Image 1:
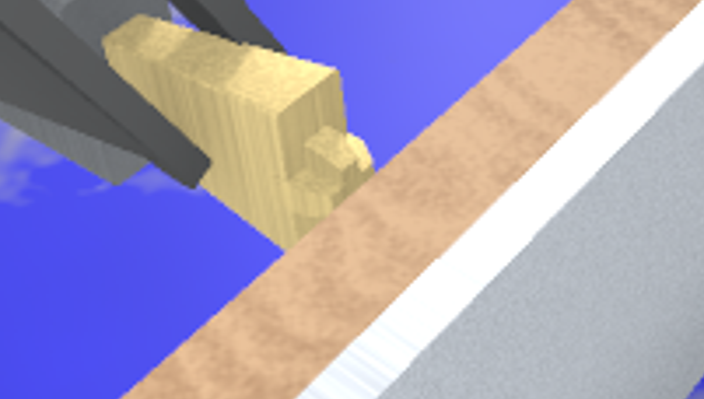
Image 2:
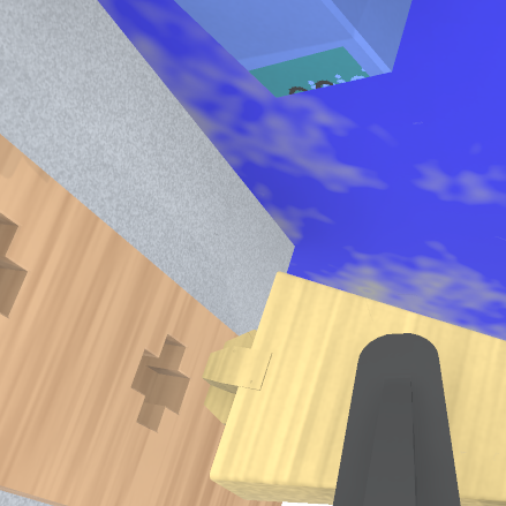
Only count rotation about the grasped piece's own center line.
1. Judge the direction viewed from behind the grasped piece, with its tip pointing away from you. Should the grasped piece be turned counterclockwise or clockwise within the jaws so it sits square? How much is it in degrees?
clockwise, 24°
